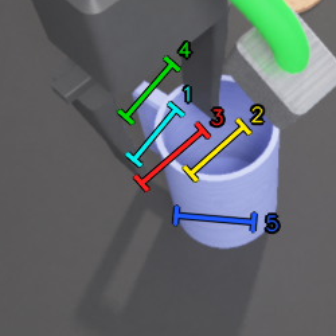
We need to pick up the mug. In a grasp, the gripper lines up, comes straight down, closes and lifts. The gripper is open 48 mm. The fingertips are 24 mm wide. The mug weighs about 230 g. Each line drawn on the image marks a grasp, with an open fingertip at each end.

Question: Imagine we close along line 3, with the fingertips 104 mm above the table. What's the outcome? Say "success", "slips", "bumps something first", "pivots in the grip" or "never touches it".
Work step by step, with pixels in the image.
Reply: Open fingertips: (141, 183) and (202, 130)
Way in: clear.
Between the pads: nothing. They close 3 mm short of it.
Answer: never touches it
